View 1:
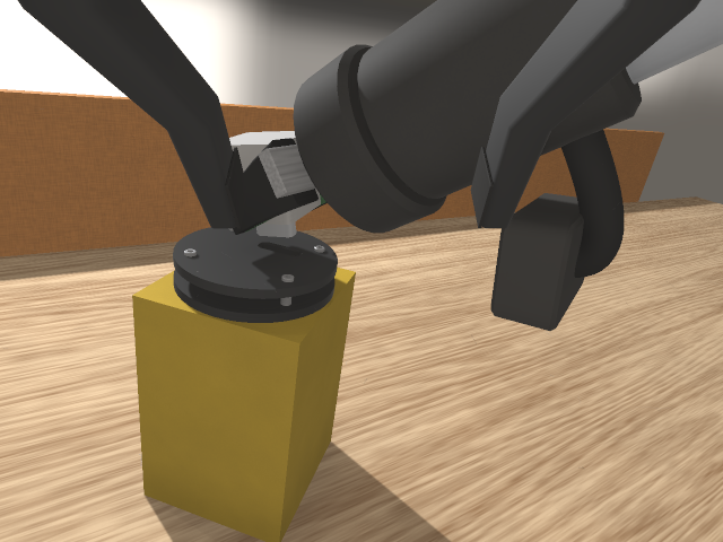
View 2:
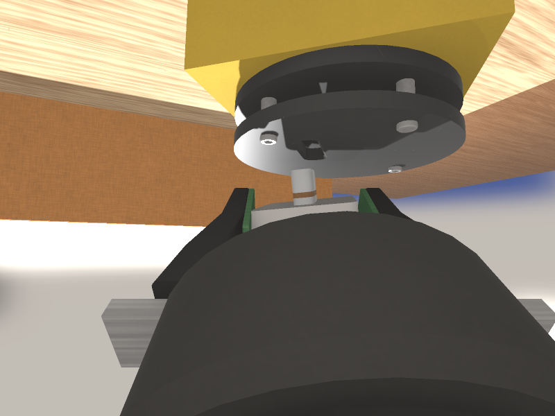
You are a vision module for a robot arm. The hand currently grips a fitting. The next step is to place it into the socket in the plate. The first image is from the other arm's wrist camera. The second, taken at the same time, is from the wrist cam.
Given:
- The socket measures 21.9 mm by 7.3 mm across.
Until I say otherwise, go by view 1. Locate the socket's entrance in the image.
(280, 248)
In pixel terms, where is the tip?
(277, 234)
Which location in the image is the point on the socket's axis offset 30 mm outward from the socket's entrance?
(284, 193)
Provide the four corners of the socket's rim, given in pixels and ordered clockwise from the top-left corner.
(257, 246), (264, 241), (302, 251), (296, 256)
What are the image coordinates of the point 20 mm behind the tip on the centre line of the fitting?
(271, 197)
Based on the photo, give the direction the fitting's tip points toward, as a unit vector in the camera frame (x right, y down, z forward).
[0.09, 0.91, 0.40]
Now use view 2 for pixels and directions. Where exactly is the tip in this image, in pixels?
(303, 170)
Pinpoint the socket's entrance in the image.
(310, 151)
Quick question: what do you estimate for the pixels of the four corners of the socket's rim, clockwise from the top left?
(293, 142), (315, 140), (325, 158), (307, 160)
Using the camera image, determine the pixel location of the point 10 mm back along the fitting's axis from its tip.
(305, 196)
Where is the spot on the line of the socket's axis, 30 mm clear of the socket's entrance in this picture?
(311, 233)
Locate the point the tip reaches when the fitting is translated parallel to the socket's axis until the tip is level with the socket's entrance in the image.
(303, 155)
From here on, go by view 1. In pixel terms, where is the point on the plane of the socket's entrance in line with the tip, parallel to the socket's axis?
(276, 244)
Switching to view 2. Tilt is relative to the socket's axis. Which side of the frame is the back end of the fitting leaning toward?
Right
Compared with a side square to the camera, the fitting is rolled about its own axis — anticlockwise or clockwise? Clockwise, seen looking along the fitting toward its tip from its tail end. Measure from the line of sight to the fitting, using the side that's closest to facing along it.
anticlockwise
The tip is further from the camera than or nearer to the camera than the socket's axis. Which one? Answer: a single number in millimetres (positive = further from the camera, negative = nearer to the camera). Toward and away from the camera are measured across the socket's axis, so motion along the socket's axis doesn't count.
4.6
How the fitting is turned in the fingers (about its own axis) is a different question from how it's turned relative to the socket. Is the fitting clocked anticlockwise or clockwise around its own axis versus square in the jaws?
anticlockwise
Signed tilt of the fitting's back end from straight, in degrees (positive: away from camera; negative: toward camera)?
+11°
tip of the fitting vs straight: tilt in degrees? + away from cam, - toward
-11°
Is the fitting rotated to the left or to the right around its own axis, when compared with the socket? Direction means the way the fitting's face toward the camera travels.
right
